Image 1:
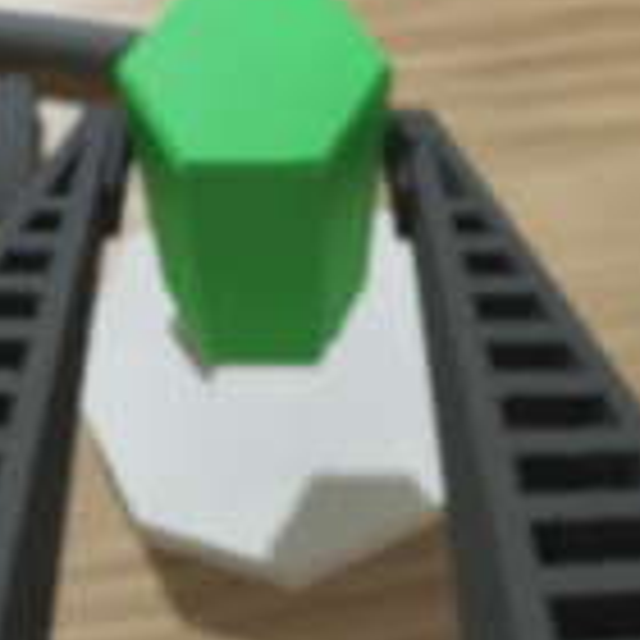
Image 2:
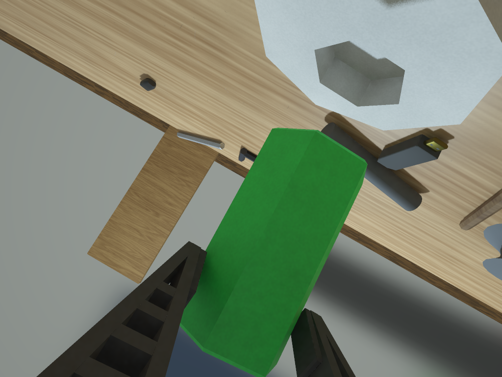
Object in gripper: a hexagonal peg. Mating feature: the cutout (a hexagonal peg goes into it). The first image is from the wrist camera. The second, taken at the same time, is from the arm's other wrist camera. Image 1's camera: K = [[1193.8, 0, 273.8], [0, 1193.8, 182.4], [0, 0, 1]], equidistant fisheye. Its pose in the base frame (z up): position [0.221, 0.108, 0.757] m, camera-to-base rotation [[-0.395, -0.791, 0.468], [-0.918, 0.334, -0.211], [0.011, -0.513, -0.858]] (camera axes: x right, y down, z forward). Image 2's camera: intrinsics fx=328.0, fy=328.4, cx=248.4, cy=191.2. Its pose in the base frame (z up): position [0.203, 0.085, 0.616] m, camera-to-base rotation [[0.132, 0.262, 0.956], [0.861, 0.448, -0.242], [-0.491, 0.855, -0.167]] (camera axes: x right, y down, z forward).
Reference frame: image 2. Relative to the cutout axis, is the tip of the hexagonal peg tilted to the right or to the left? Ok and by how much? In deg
1 deg left

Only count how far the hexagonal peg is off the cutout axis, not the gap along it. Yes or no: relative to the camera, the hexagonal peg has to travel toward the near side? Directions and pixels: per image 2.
No

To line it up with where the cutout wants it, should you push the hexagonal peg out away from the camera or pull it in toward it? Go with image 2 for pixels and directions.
Push out

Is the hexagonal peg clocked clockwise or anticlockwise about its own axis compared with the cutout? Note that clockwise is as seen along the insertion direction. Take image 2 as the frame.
Clockwise

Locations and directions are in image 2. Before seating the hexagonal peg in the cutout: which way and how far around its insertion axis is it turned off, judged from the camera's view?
clockwise 5°

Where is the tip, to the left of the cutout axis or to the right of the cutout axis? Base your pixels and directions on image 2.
Right

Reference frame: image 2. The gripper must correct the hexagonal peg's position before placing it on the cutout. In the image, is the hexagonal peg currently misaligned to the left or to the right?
To the right
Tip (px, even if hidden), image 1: (265, 288)
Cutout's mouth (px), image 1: (257, 322)
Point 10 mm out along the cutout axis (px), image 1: (257, 301)
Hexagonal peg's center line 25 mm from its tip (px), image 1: (261, 215)
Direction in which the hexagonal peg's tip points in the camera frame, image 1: [0.01, 0.51, 0.86]
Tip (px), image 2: (320, 154)
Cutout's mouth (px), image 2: (357, 77)
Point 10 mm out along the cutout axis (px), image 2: (344, 99)
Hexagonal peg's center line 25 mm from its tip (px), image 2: (284, 224)
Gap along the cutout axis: 3.6 cm
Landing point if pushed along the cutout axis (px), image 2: (369, 63)
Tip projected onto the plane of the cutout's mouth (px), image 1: (264, 368)
